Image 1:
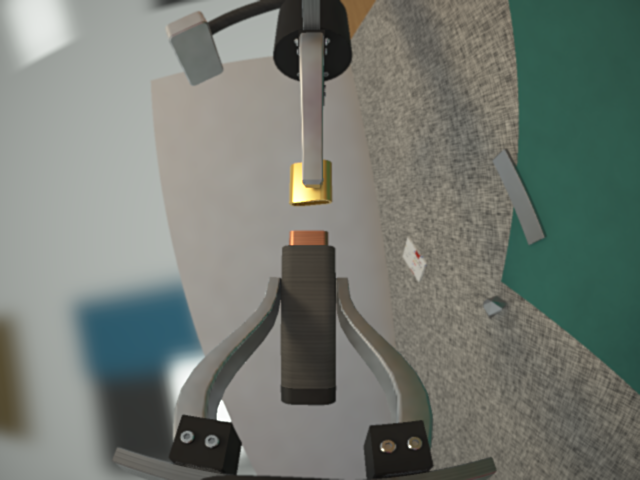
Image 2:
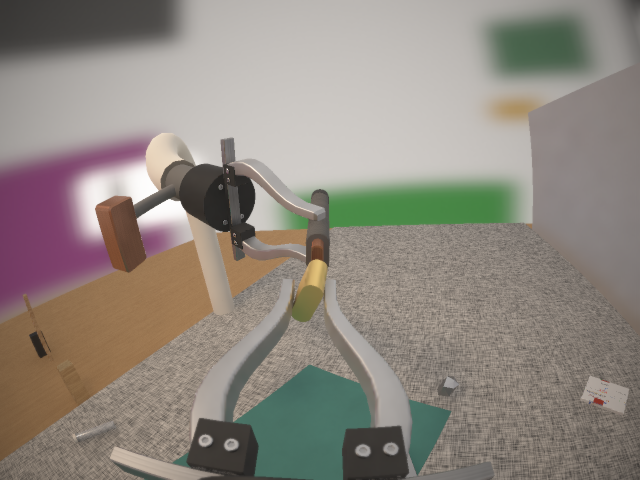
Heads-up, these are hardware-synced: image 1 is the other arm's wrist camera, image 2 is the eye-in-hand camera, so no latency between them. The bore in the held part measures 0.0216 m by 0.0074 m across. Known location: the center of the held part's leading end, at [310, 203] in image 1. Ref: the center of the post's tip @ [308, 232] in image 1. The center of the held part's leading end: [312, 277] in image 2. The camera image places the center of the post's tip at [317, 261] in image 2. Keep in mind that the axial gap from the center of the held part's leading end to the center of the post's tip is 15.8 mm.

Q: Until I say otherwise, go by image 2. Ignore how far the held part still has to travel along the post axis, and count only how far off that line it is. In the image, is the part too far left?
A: Yes

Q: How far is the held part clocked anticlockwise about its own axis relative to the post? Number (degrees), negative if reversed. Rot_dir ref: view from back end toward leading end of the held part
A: -22

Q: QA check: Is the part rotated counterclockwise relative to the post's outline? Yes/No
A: No

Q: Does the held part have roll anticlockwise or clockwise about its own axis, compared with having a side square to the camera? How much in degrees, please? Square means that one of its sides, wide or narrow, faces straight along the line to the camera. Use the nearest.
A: Clockwise, 11°

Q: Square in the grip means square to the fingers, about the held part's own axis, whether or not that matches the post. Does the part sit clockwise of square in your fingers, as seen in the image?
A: Yes

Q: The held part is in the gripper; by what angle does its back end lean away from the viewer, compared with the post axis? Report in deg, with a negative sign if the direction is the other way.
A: 0

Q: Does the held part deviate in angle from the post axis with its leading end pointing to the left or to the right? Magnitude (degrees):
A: Right, 6°
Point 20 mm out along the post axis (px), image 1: [309, 197]
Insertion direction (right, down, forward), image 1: [0.00, 0.98, -0.22]
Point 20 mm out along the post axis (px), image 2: [316, 281]
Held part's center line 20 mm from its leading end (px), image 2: [307, 301]
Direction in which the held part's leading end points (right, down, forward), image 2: [0.12, -0.46, 0.88]
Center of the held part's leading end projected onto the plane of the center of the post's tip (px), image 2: [313, 262]
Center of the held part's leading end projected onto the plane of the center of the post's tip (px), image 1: [310, 231]
